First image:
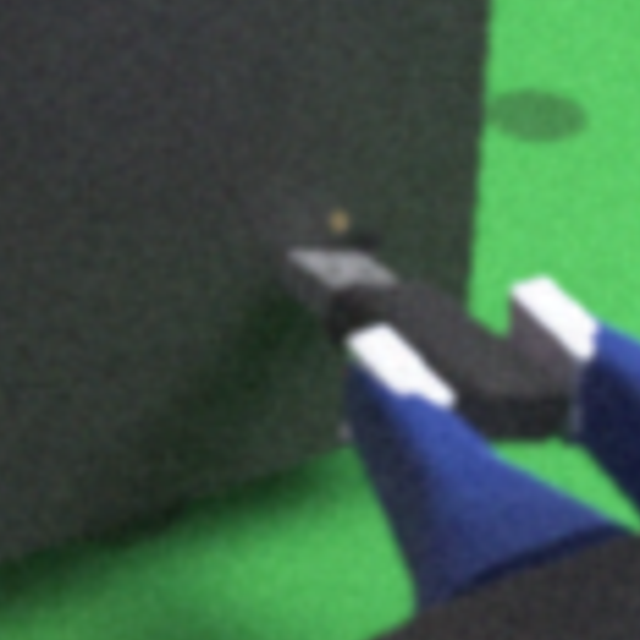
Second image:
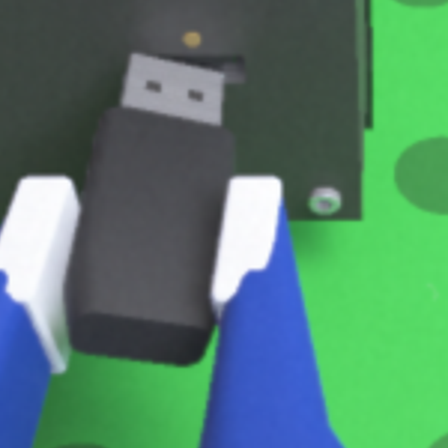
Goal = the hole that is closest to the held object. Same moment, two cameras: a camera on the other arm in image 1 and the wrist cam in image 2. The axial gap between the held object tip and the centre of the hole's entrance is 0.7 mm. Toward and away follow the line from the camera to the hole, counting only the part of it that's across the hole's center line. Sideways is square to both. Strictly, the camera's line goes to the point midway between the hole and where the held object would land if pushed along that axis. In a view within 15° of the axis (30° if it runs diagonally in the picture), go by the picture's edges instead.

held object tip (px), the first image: (318,268)
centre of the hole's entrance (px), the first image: (336,256)
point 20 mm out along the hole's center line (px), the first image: (420,341)
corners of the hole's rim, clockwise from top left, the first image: (293,252), (380,227), (378,259), (292,285)
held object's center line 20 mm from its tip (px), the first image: (416,339)
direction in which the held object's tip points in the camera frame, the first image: [-0.49, -0.48, 0.72]
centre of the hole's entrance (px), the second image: (197,68)
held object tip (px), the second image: (174,75)
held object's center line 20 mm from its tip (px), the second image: (160,187)
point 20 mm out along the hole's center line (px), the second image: (171,189)
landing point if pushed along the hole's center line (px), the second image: (175,71)
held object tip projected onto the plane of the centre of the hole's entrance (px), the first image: (315,265)
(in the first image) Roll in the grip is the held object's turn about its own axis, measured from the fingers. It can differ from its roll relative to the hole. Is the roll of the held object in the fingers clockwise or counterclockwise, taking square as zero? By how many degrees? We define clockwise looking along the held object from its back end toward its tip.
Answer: 21° clockwise
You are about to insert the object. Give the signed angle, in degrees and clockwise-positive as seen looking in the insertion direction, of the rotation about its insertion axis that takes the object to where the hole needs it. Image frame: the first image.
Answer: -22°
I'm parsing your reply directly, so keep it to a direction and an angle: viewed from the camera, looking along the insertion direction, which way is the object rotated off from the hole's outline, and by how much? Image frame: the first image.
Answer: clockwise 22°
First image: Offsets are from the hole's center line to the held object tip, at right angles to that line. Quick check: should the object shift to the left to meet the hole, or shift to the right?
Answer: It should shift to the right.
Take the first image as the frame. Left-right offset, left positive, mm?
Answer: 2.7 mm
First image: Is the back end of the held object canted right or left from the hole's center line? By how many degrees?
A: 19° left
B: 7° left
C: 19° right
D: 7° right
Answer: D
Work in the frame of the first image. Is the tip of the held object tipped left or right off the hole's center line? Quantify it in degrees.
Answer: 7° left
